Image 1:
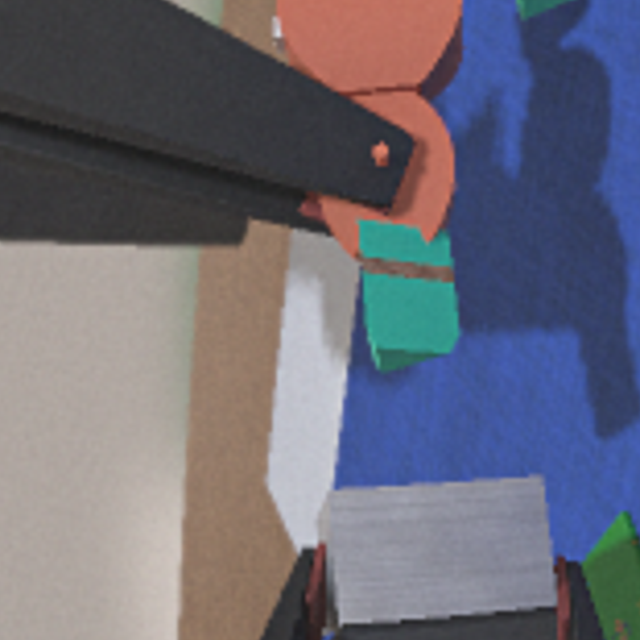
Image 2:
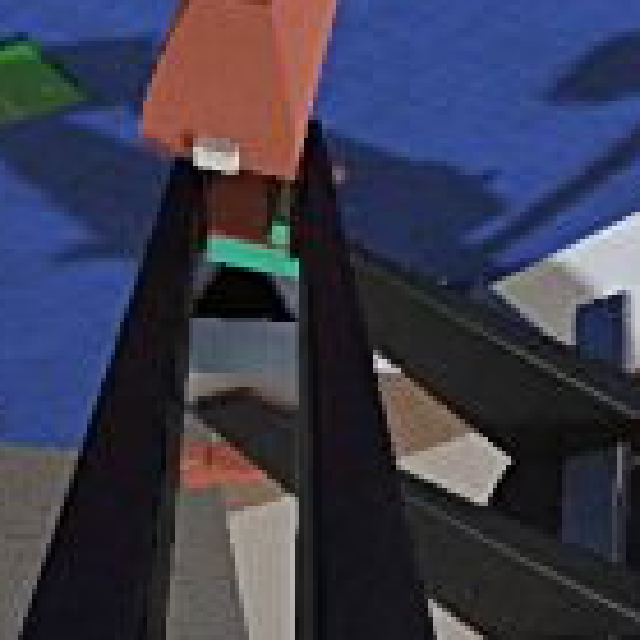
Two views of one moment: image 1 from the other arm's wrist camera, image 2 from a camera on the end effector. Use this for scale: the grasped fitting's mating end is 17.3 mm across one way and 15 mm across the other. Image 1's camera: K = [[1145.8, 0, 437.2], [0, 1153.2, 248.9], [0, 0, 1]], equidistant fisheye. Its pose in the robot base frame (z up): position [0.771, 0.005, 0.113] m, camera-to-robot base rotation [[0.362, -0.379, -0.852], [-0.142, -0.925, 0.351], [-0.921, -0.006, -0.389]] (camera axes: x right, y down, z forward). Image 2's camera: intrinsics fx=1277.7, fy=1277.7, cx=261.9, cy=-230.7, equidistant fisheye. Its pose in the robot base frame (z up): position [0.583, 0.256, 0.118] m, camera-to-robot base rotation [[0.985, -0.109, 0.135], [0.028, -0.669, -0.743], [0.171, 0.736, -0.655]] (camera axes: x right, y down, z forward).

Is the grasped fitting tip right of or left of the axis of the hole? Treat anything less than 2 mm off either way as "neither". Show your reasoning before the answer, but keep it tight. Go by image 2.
Tip at (261,248), hole at (240,288)
Gap along the axis ≈ 23.3 mm
Pushed straight in, it lands at (258,298)
Its miss has a component of 17.7 px right
Scale that way ≈ 5.57 px/mm
Offset = 17.7 / 5.57 = 3.2 mm
Final answer: Right
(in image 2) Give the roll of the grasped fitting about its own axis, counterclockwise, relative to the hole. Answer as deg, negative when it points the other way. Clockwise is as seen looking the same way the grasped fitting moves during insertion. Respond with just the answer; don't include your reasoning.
-11
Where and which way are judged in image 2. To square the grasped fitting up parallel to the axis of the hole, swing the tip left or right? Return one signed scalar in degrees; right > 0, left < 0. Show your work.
Tip at (261,248)
50 mm back along its center line: (255,96)
If it were straight, that would be at (271,98)
The difference has a component of 16.2 px left
At about 7.63 px/mm, that's 16.2 / 7.63 = 2.1 mm
Its rear end leans asin(2.1 / 50) = 2° that way, so its tip points right
Final answer: -2
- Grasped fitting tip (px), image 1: (402,358)
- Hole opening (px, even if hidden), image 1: (422,500)
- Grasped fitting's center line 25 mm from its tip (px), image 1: (389,221)
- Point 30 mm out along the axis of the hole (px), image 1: (406,325)
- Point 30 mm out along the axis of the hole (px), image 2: (243,221)
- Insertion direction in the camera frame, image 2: [-0.03, 0.70, 0.71]
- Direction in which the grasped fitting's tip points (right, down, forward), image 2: [0.02, 0.71, 0.71]
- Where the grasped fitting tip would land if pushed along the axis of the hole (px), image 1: (414,497)
